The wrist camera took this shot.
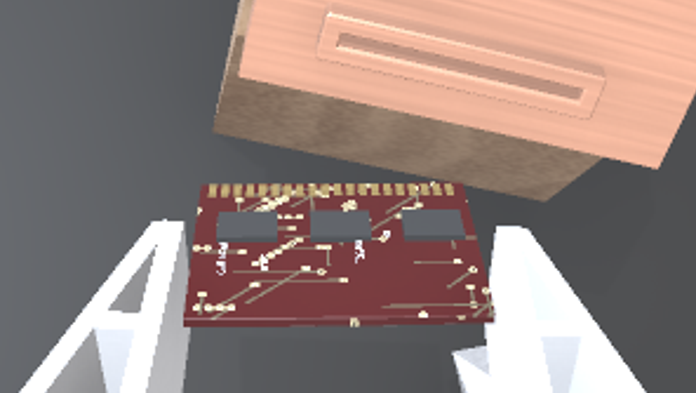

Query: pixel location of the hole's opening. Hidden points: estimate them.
[464, 69]

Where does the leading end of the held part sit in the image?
[332, 187]

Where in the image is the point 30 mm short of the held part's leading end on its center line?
[339, 297]

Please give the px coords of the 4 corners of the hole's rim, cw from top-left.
[342, 35], [584, 91], [579, 102], [338, 47]

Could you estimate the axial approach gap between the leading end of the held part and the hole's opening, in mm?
17.3 mm

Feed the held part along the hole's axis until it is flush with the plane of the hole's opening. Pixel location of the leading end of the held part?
[334, 126]

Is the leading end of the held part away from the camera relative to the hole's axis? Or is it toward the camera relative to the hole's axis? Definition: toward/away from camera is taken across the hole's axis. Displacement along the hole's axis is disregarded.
Away

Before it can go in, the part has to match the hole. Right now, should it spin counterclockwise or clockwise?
clockwise

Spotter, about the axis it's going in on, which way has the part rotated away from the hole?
Counterclockwise

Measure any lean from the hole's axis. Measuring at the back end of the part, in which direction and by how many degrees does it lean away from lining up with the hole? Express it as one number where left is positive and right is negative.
-3°

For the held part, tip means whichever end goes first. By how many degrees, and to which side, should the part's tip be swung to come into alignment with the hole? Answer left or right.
3 degrees, right

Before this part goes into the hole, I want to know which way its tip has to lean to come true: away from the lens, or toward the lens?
Toward the lens

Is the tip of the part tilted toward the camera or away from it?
away
